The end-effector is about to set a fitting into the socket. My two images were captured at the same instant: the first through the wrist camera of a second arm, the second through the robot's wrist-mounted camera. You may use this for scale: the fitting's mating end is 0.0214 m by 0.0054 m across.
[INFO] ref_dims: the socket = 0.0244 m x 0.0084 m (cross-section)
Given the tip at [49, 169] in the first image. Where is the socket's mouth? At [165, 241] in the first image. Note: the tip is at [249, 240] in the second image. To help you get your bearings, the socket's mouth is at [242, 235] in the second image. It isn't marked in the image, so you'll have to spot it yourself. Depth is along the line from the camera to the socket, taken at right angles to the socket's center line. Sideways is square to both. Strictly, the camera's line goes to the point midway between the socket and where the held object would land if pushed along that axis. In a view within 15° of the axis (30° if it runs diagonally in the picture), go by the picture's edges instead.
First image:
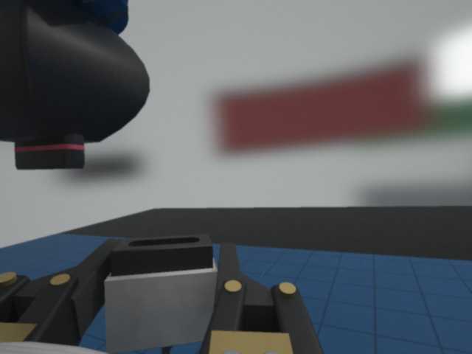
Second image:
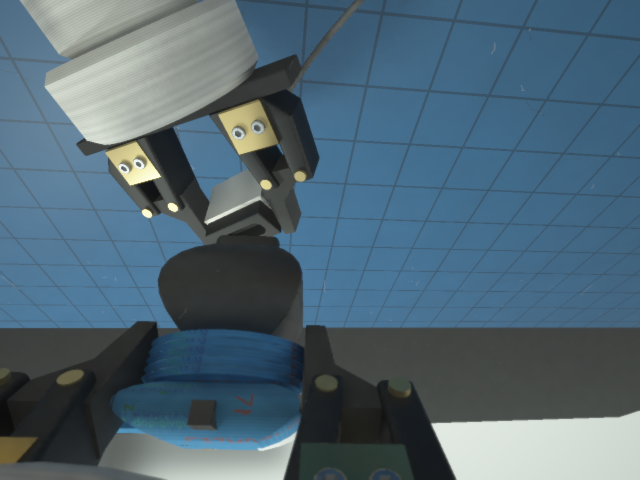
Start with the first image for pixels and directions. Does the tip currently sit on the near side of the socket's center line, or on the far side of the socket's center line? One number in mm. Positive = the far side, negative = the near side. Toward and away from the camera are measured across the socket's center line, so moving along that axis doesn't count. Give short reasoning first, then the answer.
The first image: tip at [49, 169], socket at [165, 241]
The second image: tip at [249, 240], socket at [242, 235]
Let g be the gap along the axis, d the offset away from the first image's camera, and s the offset to the right in the first image
s ≈ -30.6 mm
In the first image it looks 20.2 mm out along the axis: 0.97 g + 0.24 d + 0.04 s = 20.2
In the second image it looks 2.4 mm across the axis (right is positive): 0.87 d - 0.49 s = 2.4
Solving: g = 25.7 mm, d = -14.5 mm
=> -14.5

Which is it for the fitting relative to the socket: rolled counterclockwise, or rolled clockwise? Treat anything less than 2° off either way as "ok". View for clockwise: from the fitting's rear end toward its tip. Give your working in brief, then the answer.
Across its tip, its midline runs from [38, 169] to [59, 169]
Matched to the socket, that would run from [44, 169] to [54, 169]
So it's rolled about 34° clockwise
=> Clockwise

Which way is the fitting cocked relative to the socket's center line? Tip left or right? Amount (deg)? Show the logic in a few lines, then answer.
Tip at [49, 169]
30 mm back along its center line: [44, 49]
If it were straight, that would be at [44, 49]
The difference has a component of 0.0 px left
At about 4.88 px/mm, that's 0.0 / 4.88 = 0.0 mm
Its rear end leans asin(0.0 / 30) = 0° that way
=> 0°

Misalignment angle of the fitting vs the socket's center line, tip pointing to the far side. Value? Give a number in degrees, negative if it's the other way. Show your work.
Tip at [49, 169]
30 mm back along its center line: [44, 49]
If it were straight, that would be at [44, 49]
The difference has a component of 0.0 px to the far side
At about 1.96 px/mm, that's 0.0 / 1.96 = 0.0 mm
Its rear end leans asin(0.0 / 30) = 0° that way
=> 0

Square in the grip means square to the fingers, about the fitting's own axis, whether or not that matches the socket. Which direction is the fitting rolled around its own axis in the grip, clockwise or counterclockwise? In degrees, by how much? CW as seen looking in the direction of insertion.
0°
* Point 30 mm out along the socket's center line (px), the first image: [163, 156]
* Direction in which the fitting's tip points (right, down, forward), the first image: [0.01, 1.00, 0.04]
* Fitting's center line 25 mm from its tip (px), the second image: [238, 306]
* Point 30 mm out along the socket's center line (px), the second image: [232, 293]
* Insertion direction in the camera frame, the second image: [0.01, -0.82, 0.57]
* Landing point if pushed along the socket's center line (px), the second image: [257, 186]
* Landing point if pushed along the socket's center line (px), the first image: [53, 268]
